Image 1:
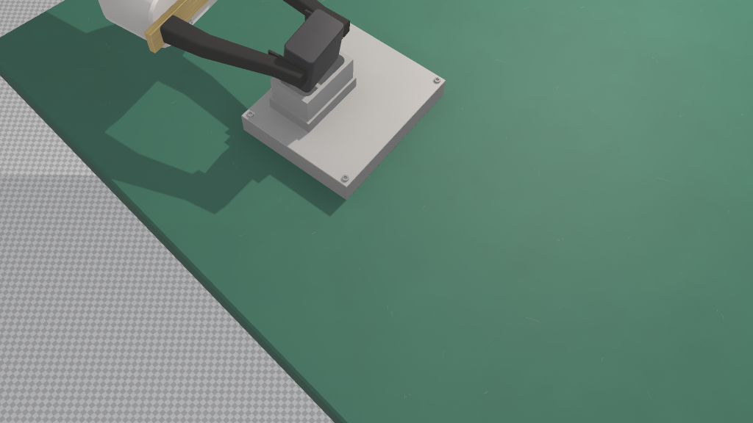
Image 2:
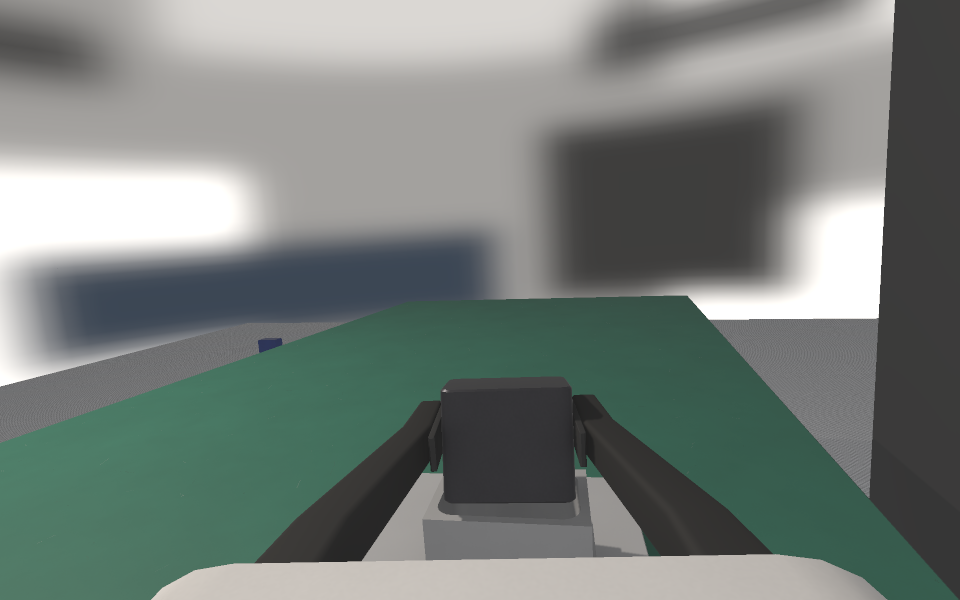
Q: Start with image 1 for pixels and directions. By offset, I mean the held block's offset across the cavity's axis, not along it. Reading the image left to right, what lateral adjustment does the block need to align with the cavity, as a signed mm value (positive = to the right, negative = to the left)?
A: +1.4 mm

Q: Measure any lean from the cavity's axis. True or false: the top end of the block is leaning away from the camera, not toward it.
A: False

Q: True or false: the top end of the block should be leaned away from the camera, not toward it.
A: True

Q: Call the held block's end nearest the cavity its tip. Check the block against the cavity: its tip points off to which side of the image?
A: Left

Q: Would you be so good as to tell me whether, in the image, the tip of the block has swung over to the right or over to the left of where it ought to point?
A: It has swung 6° over to the left.

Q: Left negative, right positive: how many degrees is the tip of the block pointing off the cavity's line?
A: -6°

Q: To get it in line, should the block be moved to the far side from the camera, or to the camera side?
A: To the camera side, 1.1 mm.

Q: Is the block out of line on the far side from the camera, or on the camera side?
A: On the far side from the camera, 1.1 mm.

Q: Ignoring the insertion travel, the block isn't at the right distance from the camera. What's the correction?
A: Bring it closer to the camera.

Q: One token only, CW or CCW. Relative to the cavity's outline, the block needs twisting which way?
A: CW
